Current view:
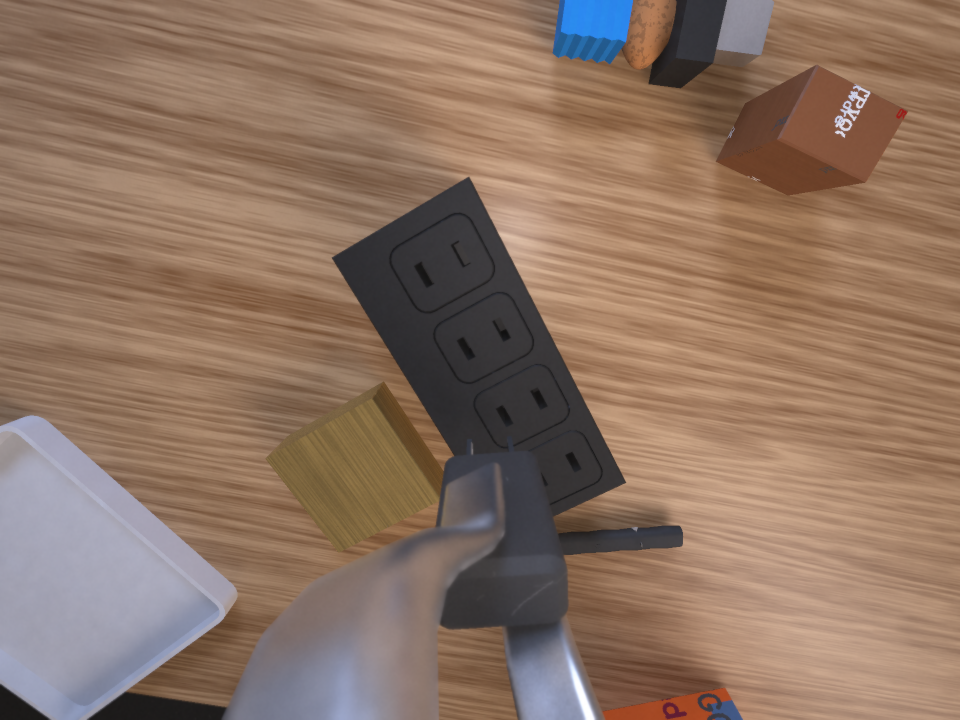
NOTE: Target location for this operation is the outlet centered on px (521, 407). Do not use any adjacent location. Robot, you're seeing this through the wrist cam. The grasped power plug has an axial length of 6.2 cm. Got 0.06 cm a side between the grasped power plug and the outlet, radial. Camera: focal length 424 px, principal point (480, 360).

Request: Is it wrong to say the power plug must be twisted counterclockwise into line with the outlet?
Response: No
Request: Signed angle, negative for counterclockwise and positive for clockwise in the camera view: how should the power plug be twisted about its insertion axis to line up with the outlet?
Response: -24°
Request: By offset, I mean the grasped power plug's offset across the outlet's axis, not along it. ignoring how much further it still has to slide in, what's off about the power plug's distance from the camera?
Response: it's too far
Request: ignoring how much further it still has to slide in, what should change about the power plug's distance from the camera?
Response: make it closer
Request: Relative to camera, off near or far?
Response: Far
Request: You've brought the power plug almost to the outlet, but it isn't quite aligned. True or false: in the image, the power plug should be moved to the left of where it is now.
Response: False
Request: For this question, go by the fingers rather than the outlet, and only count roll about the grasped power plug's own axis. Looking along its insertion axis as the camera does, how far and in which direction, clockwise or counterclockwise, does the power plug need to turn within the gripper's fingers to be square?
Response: It needs to turn 24° counterclockwise in the fingers.
